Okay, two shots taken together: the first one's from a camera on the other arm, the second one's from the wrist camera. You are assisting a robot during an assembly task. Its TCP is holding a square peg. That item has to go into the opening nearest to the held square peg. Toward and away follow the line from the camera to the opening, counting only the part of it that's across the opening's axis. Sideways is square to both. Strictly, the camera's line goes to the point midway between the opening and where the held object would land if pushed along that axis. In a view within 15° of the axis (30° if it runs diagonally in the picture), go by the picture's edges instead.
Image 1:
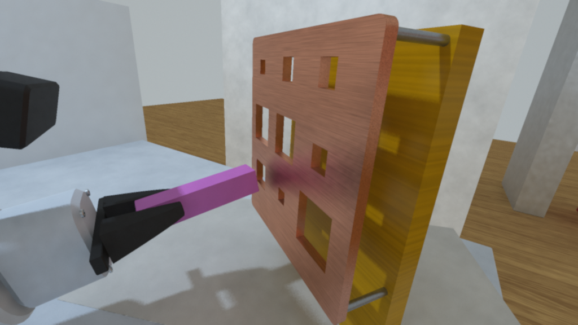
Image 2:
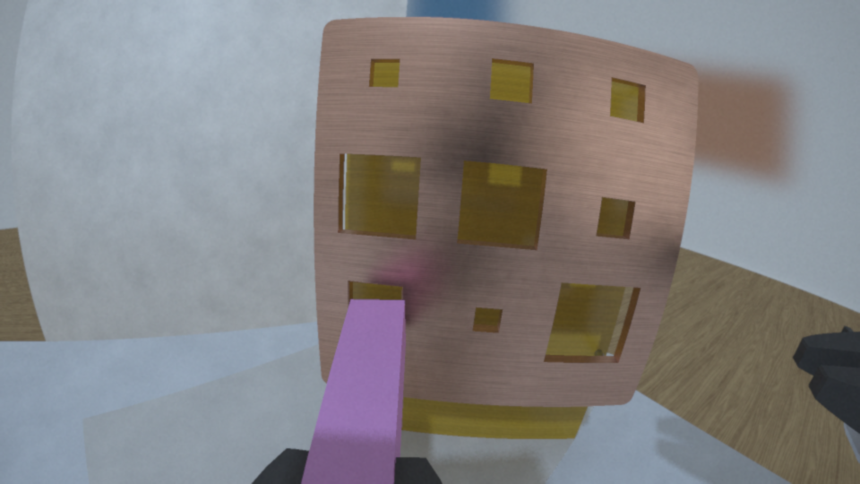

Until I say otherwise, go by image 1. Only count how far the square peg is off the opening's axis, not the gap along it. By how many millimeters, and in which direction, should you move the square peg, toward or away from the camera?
3 mm away from the camera

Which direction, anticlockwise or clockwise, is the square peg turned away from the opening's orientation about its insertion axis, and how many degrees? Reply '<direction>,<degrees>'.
anticlockwise,3

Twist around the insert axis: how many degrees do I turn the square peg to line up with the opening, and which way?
3°, clockwise

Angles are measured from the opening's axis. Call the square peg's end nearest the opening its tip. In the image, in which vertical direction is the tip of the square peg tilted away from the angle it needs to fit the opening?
Up

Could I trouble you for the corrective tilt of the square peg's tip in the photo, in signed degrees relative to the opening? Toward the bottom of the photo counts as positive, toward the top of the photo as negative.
+12°

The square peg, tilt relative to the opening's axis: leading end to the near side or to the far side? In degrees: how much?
2° to the far side
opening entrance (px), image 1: [260, 174]
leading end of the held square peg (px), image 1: [252, 177]
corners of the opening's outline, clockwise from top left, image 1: [256, 158], [265, 167], [264, 189], [256, 180]
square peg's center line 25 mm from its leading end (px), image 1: [225, 187]
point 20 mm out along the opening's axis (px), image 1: [238, 176]
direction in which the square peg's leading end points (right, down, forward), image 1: [0.84, -0.30, 0.45]
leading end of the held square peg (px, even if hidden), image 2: [379, 320]
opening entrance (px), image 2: [374, 309]
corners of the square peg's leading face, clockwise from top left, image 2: [352, 299], [403, 300], [404, 339], [357, 338]
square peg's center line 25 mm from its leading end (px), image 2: [371, 367]
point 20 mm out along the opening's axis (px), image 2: [361, 333]
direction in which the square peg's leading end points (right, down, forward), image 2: [0.00, -0.42, 0.91]
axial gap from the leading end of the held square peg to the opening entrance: 9 mm
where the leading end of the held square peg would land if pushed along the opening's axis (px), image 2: [383, 310]
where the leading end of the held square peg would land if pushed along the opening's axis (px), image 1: [262, 175]
